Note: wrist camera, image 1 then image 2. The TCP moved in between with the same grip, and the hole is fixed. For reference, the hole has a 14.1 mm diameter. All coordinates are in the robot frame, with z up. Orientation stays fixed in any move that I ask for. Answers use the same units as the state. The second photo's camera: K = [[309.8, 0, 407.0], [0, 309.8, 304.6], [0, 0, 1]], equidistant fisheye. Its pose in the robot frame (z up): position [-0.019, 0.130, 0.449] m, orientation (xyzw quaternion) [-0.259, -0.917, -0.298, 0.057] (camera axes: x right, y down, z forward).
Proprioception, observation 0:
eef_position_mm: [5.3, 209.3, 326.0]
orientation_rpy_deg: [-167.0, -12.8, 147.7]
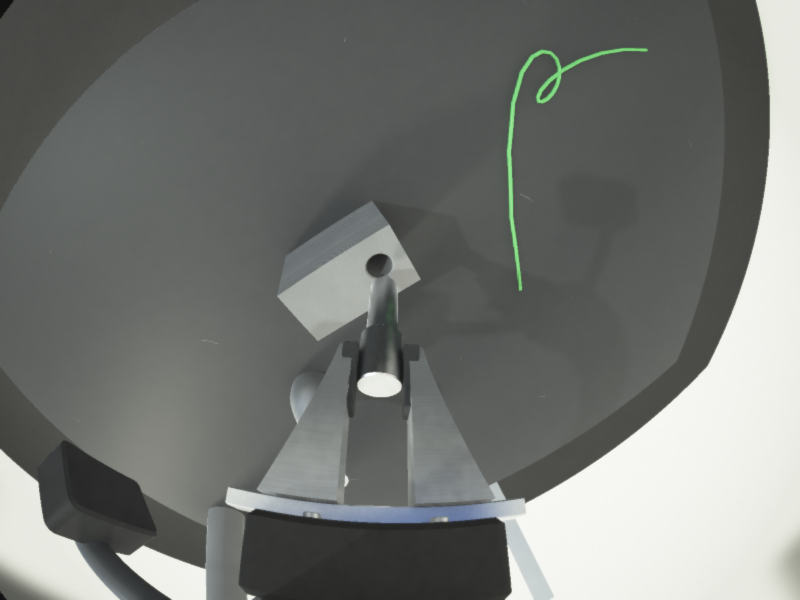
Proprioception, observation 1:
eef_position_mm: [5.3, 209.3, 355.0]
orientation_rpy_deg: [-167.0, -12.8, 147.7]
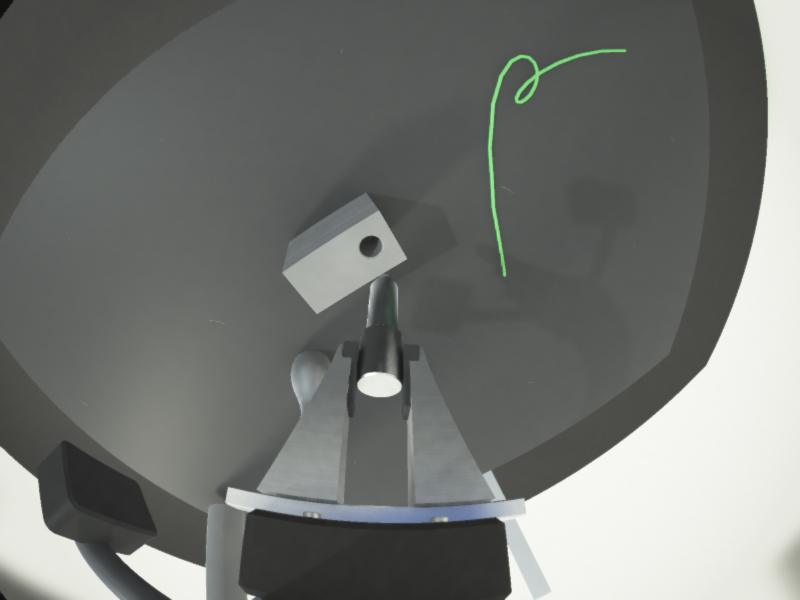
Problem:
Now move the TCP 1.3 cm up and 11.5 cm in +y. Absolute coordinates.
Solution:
[5.3, 324.3, 368.0]
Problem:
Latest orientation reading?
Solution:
[-167.0, -12.8, 147.7]
